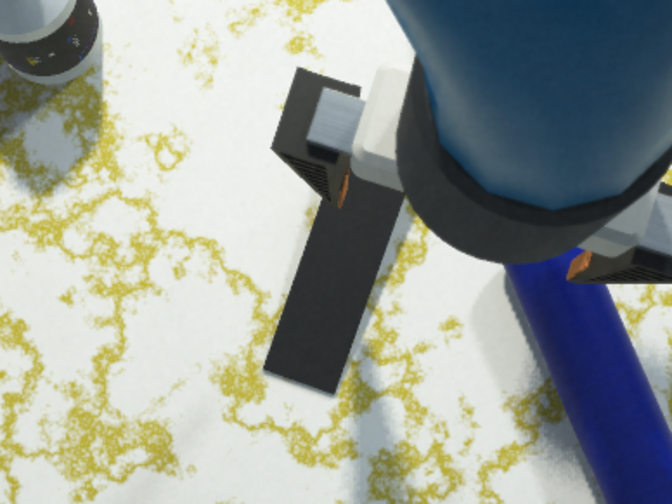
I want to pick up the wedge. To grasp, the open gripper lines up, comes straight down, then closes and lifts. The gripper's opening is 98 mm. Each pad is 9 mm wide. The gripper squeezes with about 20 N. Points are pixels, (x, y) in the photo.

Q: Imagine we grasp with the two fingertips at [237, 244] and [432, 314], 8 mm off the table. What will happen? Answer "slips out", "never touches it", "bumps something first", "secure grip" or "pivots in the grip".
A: secure grip
